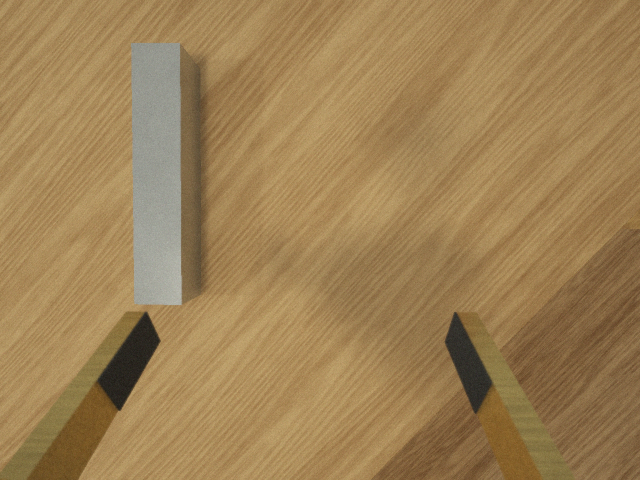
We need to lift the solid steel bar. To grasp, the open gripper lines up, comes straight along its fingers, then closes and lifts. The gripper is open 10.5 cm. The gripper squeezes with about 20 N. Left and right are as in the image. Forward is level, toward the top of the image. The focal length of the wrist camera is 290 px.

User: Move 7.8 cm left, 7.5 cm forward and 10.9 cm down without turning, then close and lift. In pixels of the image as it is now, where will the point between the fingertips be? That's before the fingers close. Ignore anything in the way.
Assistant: [205, 174]

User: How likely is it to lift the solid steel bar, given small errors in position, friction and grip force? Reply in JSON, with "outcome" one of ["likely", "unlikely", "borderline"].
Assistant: {"outcome": "likely"}

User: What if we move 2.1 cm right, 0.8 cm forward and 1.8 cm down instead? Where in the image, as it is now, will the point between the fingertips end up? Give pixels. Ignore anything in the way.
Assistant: [355, 293]

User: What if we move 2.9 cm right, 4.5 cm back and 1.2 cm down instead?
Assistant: [374, 427]

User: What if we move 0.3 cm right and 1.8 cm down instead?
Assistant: [310, 312]

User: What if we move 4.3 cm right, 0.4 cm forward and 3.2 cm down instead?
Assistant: [399, 295]

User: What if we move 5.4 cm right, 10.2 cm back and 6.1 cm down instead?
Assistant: [403, 466]

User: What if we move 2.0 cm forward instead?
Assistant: [300, 271]

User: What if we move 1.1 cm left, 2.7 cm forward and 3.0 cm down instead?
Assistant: [281, 246]

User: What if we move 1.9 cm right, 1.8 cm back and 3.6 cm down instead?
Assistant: [346, 338]
